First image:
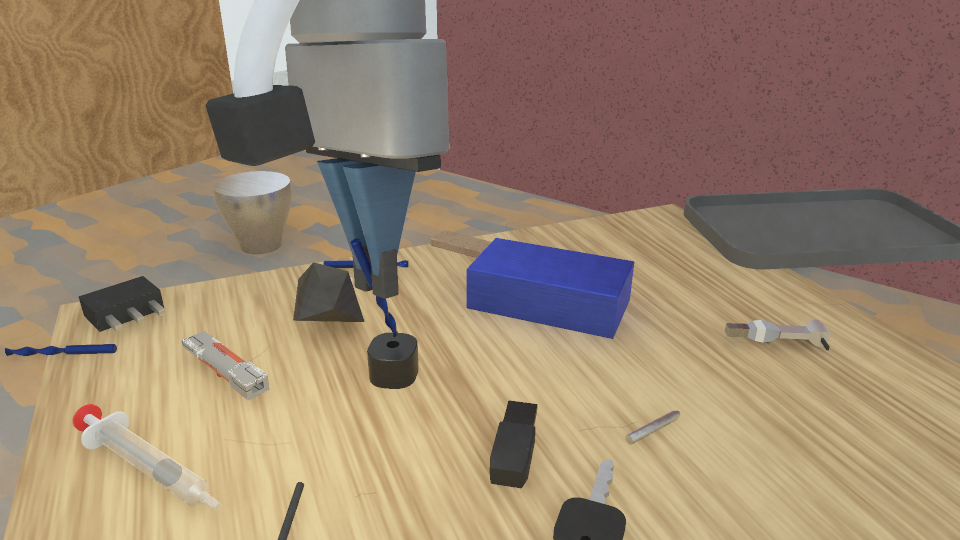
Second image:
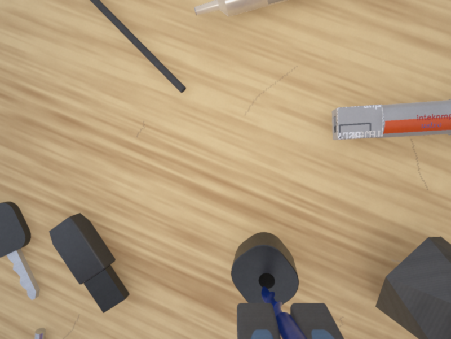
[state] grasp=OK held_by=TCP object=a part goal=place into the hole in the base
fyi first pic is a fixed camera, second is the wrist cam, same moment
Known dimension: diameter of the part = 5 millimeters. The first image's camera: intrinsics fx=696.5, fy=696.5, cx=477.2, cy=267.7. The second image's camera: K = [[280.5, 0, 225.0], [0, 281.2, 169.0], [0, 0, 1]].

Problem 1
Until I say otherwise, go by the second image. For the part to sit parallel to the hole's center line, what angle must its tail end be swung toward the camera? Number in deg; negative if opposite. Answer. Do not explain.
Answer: -15
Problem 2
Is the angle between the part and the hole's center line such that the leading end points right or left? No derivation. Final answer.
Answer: left
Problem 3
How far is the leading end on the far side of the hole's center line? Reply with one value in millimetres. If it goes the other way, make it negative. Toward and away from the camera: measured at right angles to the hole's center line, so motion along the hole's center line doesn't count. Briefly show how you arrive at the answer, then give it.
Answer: The second image: leading end at (266, 292), hole at (266, 280)
The first image: leading end at (395, 334), hole at (392, 344)
Let g be the gap along the axis, d the offset away from the second image's camera, and s the offset to the right in the second image
s ≈ -0.1 mm
In the second image it looks 4.1 mm out along the axis: 0.44 g + 0.9 d = 4.1
In the first image it looks 5.0 mm out along the axis: 0.84 g + 0.33 d + 0.43 s = 5.0
Solving: g = 5.2 mm, d = 2.0 mm
=> 2.0
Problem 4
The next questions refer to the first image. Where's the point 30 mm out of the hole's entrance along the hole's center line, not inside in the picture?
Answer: (389, 292)
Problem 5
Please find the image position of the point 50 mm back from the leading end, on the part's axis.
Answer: (359, 252)
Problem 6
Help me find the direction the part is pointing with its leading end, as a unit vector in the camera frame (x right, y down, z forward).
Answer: [0.28, 0.82, 0.51]
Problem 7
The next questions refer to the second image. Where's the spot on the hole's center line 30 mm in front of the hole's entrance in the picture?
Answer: (267, 329)
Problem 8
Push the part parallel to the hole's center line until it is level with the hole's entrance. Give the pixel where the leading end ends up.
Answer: (266, 285)
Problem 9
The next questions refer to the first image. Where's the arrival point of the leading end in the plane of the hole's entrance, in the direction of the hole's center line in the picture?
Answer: (396, 342)
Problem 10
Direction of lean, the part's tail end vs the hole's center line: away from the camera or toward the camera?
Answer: toward
